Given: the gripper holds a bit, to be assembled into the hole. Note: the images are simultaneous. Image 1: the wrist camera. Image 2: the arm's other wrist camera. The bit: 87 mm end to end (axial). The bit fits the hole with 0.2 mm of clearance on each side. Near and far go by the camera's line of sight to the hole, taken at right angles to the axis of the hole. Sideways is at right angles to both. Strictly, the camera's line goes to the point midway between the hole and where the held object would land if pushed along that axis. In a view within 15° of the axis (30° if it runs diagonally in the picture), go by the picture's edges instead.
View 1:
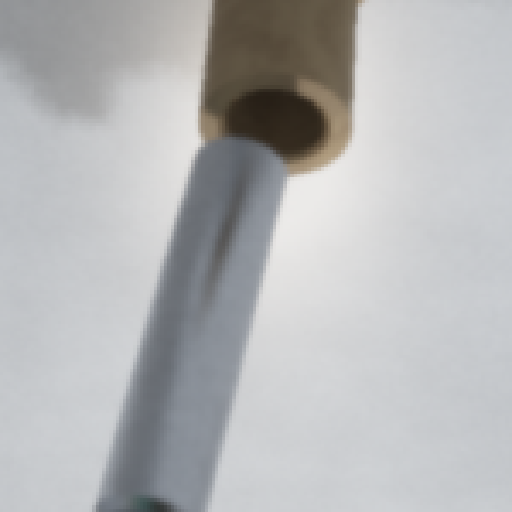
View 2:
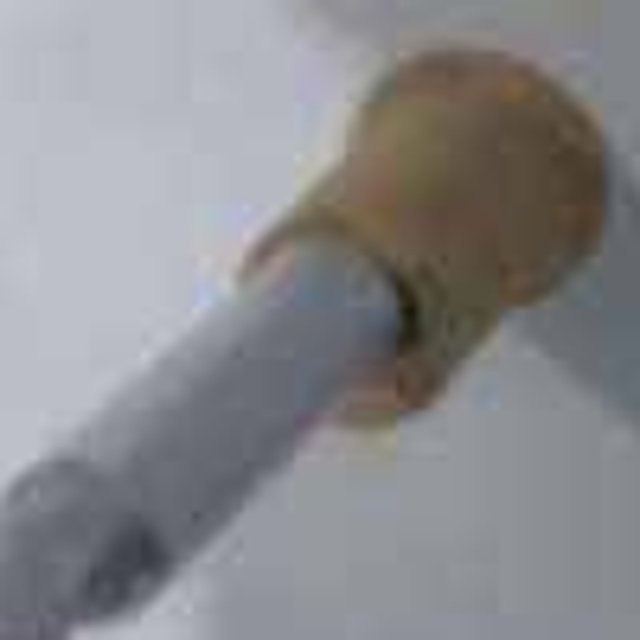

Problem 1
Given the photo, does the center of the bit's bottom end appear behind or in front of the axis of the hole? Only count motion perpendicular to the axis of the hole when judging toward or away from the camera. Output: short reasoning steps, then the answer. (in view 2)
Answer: View 2: leading end at (331, 309), hole at (344, 323)
View 1: leading end at (242, 162), hole at (274, 127)
Let g be the gap along the axis, d the offset away from view 2's camera, and s the offset to the right in view 2
s ≈ -1.2 mm
In view 2 it looks -0.1 mm out along the axis: 0.56 g + 0.83 d = -0.1
In view 1 it looks 3.5 mm out along the axis: 0.74 g + 0.04 d - 0.67 s = 3.5
Solving: g = 3.8 mm, d = -2.7 mm
Answer: in front

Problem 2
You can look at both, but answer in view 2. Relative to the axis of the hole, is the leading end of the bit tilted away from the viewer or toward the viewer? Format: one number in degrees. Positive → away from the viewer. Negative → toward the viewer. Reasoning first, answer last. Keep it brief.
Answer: Leading end at (331, 309)
30 mm back along its center line: (142, 487)
If it were straight, that would be at (113, 545)
The difference has a component of 58.6 px toward the viewer
At about 15.03 px/mm, that's 58.6 / 15.03 = 3.9 mm
Its back end leans asin(3.9 / 30) = 7° that way, so its leading end points away from the viewer
Answer: +7
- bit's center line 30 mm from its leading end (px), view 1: (170, 435)
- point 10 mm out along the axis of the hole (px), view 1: (268, 209)
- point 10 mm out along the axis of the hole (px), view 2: (280, 393)
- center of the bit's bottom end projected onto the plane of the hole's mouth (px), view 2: (355, 283)
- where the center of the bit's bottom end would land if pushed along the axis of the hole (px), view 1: (245, 132)
